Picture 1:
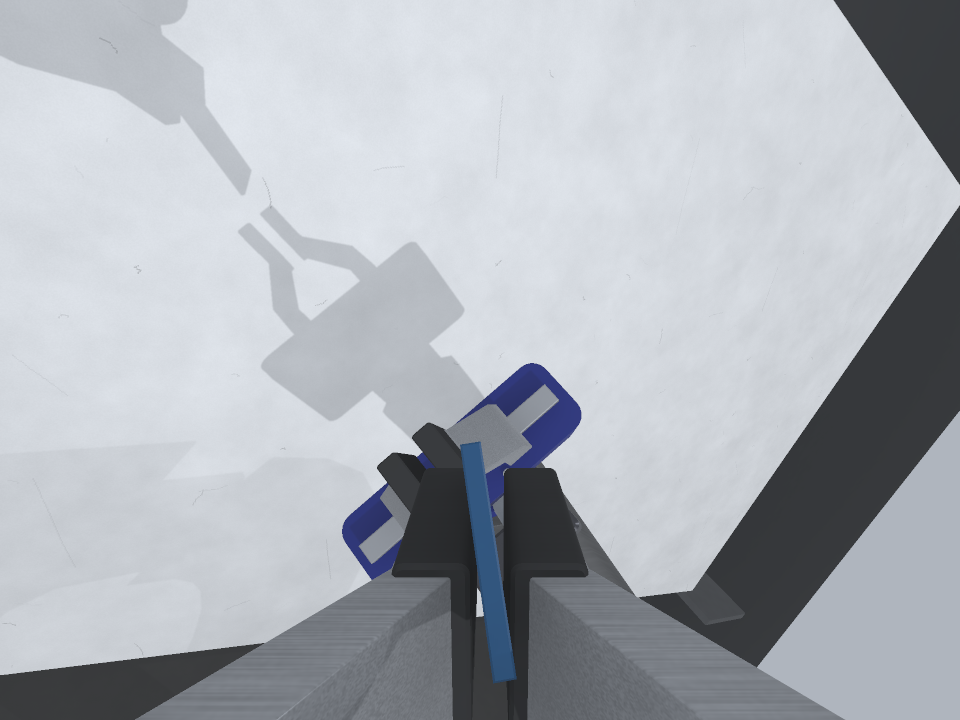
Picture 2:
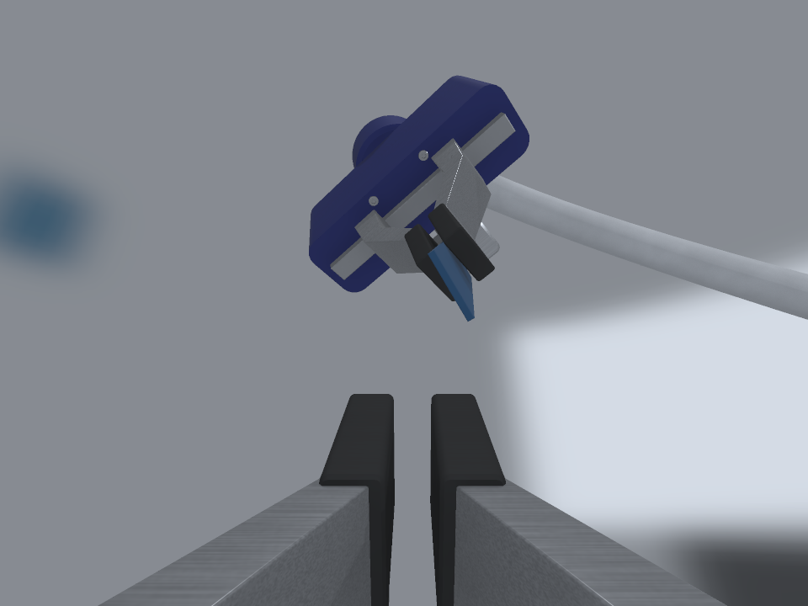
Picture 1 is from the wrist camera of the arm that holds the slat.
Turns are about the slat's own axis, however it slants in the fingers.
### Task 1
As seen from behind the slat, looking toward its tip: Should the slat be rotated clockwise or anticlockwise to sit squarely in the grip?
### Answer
clockwise
